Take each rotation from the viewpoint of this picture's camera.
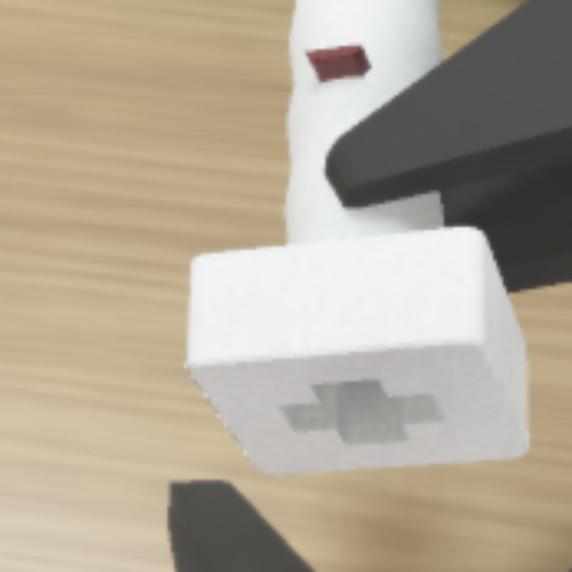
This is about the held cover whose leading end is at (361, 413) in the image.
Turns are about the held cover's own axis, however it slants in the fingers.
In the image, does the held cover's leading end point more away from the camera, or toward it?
Toward
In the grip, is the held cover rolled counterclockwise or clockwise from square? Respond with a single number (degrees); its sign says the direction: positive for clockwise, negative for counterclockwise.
-18
